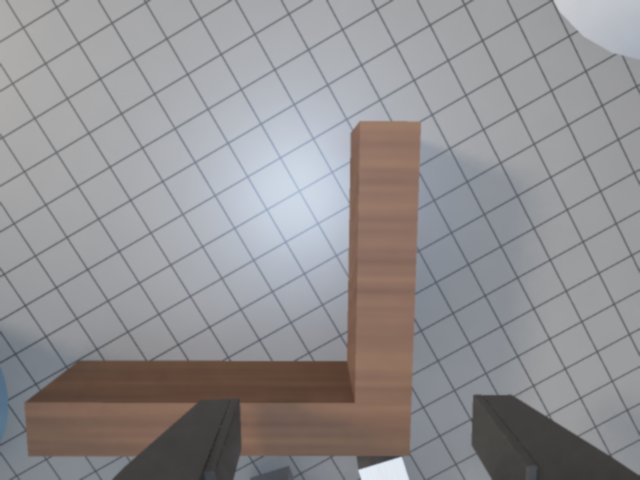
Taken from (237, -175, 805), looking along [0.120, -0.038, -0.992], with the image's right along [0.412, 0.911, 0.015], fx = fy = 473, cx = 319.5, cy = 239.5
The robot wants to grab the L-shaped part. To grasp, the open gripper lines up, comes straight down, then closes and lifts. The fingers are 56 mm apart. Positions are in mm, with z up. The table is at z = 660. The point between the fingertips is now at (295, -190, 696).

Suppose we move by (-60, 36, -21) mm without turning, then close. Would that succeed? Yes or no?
Yes
